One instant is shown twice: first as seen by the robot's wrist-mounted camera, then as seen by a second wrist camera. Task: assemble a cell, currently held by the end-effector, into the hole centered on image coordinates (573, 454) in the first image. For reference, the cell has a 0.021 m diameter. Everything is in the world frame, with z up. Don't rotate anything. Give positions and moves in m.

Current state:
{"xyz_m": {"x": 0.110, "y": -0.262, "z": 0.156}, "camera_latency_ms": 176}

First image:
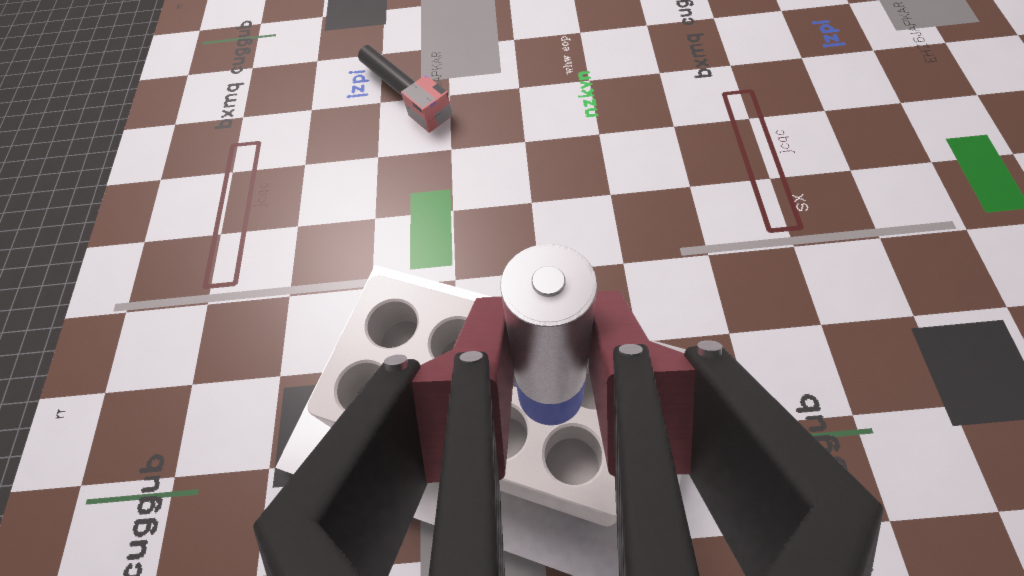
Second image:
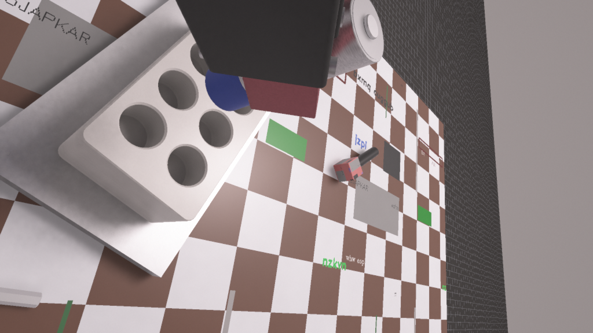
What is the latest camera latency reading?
176 ms
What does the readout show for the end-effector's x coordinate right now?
0.110
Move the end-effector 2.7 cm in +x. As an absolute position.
{"x": 0.137, "y": -0.262, "z": 0.156}
